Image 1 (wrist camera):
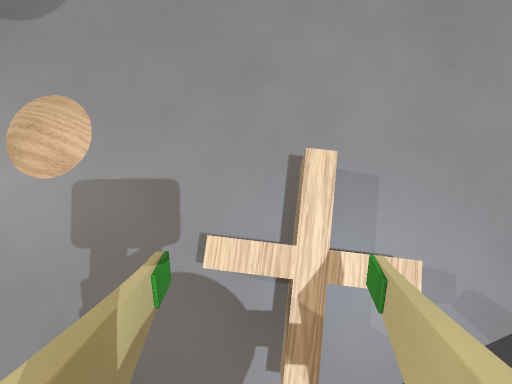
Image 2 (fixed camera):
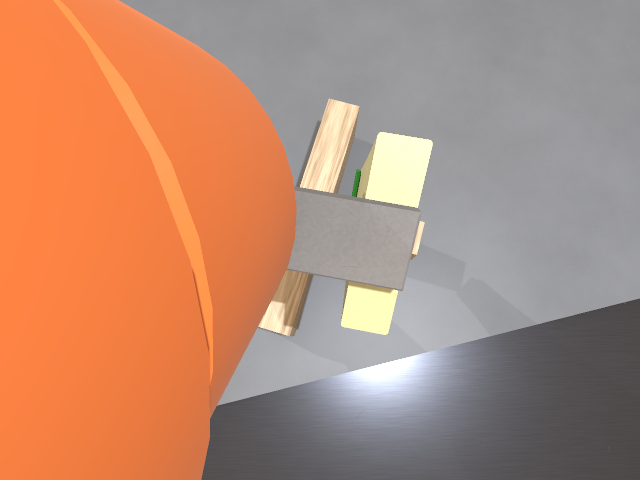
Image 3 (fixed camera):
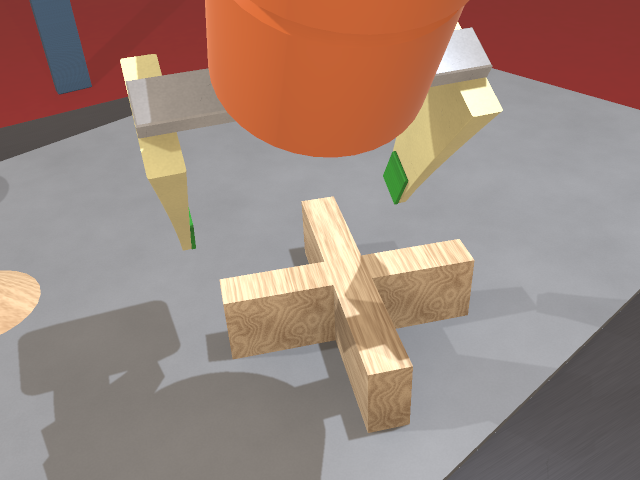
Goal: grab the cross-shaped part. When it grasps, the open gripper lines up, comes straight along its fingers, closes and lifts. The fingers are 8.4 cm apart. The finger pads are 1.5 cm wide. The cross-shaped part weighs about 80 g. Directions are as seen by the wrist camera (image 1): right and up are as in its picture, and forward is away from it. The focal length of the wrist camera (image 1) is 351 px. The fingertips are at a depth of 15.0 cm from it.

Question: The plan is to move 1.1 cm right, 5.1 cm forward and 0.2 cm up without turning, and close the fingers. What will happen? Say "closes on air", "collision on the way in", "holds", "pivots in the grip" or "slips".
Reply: collision on the way in

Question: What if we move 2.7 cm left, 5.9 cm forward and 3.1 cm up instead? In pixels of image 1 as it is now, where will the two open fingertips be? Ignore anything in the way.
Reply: [150, 193] and [290, 194]

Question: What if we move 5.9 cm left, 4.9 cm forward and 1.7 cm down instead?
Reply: [88, 278] and [235, 281]

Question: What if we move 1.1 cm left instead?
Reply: [143, 265] and [340, 269]

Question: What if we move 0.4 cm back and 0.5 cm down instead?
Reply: [167, 280] and [370, 284]

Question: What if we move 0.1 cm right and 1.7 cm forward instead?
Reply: [181, 258] and [358, 261]

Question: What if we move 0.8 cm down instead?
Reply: [170, 284] and [367, 288]
